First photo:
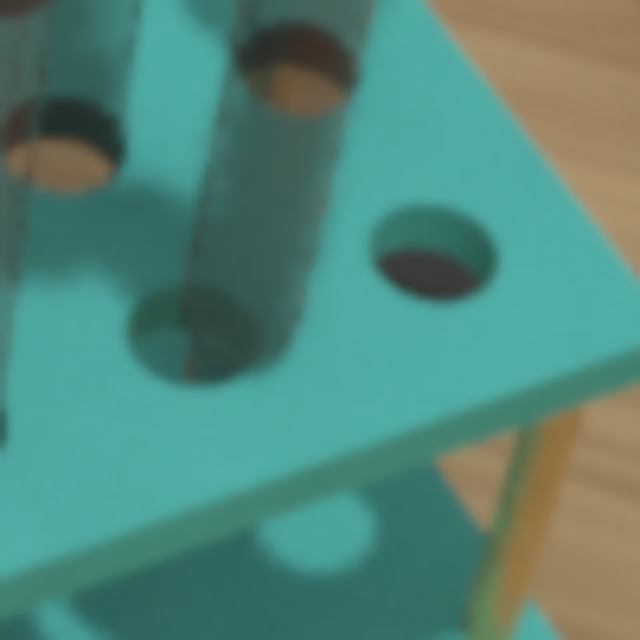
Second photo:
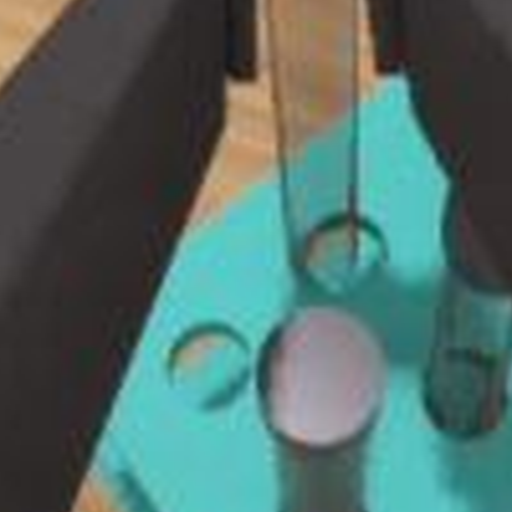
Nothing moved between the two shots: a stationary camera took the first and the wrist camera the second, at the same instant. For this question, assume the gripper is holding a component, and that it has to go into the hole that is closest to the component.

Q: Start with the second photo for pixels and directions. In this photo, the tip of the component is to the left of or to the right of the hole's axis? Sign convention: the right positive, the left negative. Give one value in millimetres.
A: -3
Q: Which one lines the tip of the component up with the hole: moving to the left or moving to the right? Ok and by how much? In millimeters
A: 3 mm right
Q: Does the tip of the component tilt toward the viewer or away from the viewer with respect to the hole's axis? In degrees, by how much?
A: 2.1° toward
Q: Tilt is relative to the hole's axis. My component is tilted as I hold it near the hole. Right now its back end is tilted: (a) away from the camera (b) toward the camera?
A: a
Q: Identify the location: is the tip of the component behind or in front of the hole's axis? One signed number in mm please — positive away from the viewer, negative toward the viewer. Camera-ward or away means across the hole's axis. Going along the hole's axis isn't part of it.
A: -1
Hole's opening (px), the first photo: (192, 335)
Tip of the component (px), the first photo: (236, 323)
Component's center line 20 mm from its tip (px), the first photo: (271, 163)
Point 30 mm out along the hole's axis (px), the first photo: (239, 77)
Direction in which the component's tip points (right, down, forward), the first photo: [-0.09, 0.62, 0.78]
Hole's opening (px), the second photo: (347, 251)
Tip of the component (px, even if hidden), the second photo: (322, 254)
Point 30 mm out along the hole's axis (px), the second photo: (348, 156)
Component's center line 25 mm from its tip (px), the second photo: (318, 169)
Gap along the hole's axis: 1 mm
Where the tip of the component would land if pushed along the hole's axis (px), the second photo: (322, 259)
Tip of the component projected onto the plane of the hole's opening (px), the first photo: (234, 335)
